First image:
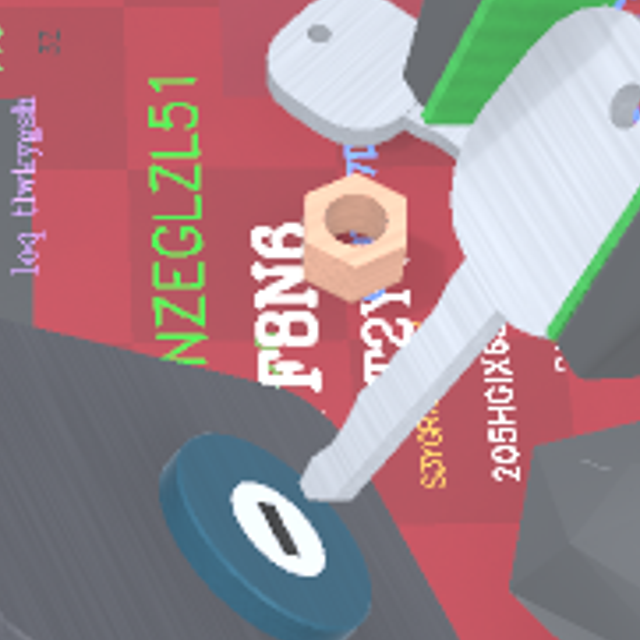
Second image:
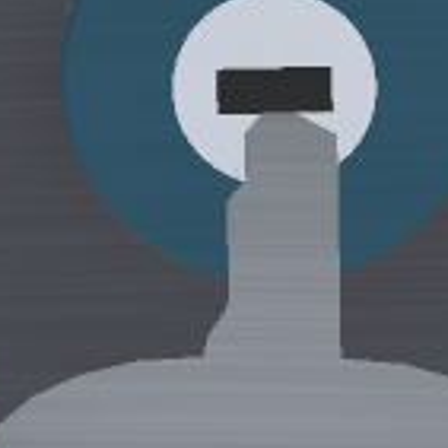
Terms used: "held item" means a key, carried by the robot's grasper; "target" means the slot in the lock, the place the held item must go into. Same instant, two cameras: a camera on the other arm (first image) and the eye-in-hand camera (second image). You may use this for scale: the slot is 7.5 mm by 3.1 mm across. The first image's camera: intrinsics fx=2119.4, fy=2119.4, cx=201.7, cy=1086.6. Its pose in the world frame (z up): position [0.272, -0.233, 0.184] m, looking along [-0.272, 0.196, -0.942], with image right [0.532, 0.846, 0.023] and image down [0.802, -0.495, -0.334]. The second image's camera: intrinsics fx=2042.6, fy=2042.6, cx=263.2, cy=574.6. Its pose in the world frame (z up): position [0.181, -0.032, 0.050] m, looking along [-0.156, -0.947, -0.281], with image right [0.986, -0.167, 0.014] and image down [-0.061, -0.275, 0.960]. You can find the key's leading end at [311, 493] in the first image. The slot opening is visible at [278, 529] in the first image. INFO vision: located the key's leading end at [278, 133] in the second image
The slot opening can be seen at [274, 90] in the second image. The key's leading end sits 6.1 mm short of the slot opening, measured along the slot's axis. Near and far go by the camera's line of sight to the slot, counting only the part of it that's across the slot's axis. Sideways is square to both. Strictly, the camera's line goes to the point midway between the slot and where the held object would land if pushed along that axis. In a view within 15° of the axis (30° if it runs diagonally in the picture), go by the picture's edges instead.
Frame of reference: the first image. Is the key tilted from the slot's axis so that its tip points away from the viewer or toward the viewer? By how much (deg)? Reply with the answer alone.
away, 1.8°

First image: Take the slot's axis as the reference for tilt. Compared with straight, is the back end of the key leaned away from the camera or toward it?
Toward the camera

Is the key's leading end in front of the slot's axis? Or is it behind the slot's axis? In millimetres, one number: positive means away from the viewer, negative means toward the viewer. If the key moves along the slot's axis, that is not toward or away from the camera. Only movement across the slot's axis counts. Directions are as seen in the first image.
-1

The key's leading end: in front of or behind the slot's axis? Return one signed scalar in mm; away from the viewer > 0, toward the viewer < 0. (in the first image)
-1

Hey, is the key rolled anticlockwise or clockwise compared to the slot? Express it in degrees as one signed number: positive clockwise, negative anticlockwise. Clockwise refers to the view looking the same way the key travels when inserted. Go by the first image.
1.7

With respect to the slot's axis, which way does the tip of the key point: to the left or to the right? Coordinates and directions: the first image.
right
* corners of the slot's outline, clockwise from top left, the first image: [255, 501], [273, 504], [302, 557], [283, 554]
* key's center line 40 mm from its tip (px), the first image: [557, 206]
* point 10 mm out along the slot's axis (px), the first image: [336, 467]
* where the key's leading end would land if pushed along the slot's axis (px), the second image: [278, 97]
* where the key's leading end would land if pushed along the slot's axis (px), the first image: [276, 530]

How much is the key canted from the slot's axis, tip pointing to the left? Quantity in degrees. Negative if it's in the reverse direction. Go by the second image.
-0.9
